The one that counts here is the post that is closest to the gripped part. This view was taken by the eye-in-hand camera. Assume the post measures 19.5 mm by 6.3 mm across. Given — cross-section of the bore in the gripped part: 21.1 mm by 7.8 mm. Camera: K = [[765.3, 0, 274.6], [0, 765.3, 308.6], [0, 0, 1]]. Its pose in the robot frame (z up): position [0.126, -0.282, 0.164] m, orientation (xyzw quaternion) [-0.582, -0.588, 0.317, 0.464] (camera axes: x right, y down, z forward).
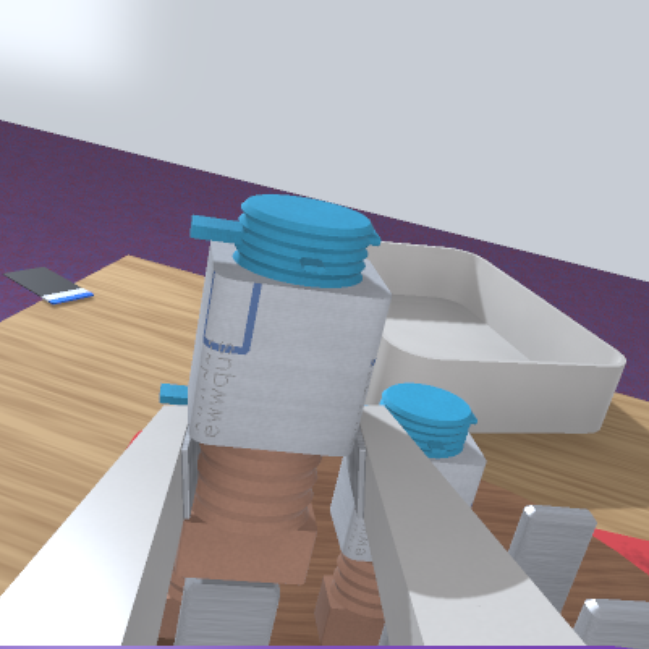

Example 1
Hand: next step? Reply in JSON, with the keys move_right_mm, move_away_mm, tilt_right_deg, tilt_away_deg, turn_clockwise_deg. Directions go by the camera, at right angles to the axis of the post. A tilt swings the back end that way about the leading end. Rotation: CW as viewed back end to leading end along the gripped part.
{"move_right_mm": -0.1, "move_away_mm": 0.5, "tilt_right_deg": 0, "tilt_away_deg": 0, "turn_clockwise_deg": 0}
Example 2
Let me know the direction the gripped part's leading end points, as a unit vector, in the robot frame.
[0.00, 0.00, -1.00]
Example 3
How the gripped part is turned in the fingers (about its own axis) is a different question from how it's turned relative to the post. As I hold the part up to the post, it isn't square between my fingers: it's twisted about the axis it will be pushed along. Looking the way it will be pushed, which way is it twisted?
Counterclockwise
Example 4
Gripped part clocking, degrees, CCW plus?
+6°
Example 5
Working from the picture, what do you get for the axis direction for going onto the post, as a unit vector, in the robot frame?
[0.00, 0.00, -1.00]
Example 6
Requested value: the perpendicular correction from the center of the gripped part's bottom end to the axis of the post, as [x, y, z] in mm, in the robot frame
[-0.5, 0.0, 0.0]
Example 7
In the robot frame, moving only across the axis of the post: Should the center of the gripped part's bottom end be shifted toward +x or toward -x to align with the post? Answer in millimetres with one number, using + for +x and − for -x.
-0.5
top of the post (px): (234, 580)
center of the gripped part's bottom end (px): (238, 560)
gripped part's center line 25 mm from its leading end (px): (259, 454)
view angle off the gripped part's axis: 50°
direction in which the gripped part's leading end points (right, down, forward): [-0.18, 0.91, 0.37]
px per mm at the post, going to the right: 4.9
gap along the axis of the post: 5.6 mm
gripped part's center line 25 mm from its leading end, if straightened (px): (259, 454)
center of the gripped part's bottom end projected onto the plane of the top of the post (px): (234, 581)
